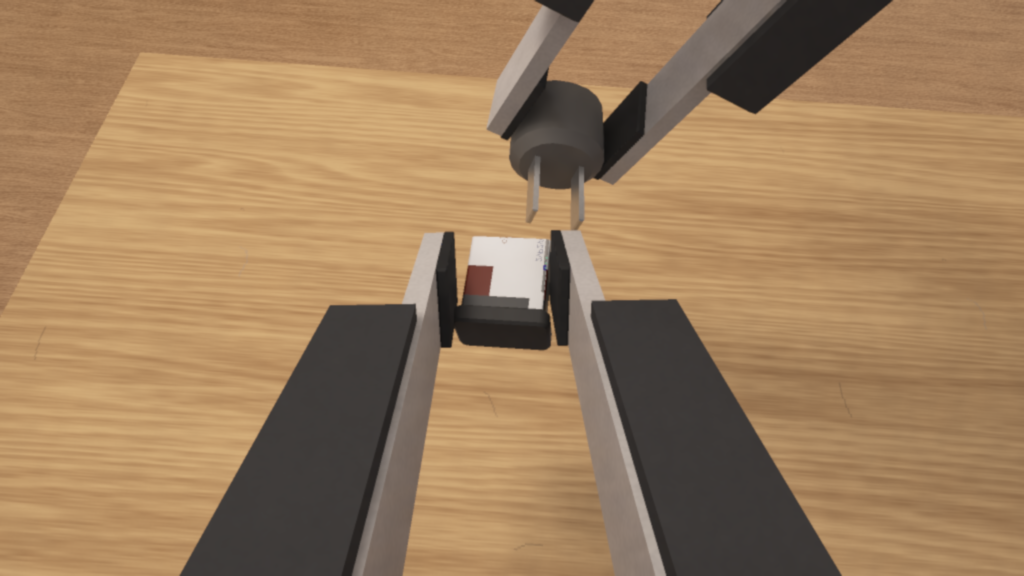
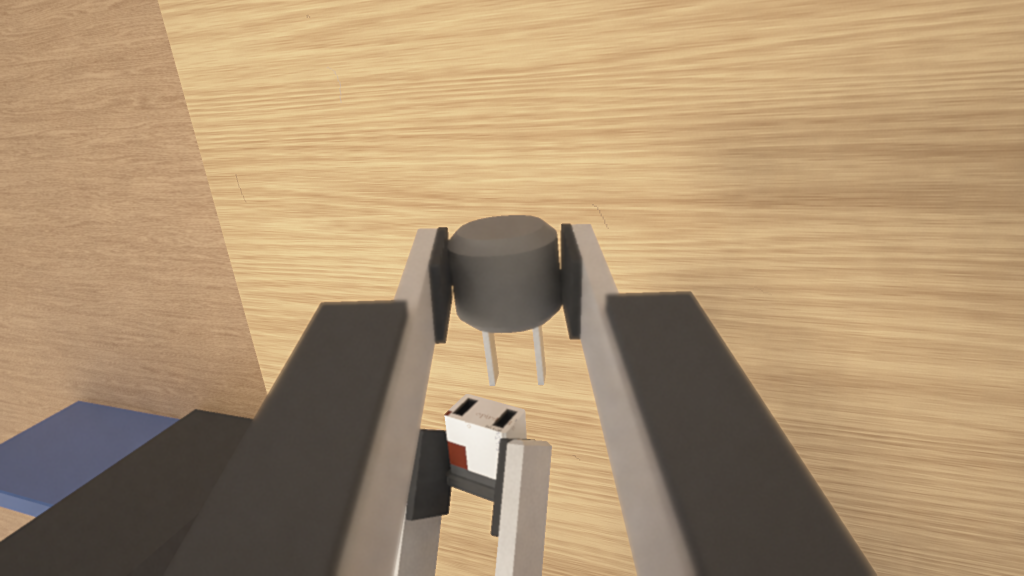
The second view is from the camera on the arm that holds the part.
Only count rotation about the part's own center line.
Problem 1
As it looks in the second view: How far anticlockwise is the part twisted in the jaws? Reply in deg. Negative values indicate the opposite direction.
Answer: -9
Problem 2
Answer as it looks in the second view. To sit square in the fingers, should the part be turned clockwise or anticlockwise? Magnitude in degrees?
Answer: Anticlockwise, 9 degrees
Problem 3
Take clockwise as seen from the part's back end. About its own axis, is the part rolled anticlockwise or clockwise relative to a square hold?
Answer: Clockwise
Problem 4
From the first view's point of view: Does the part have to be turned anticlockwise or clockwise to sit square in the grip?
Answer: Clockwise
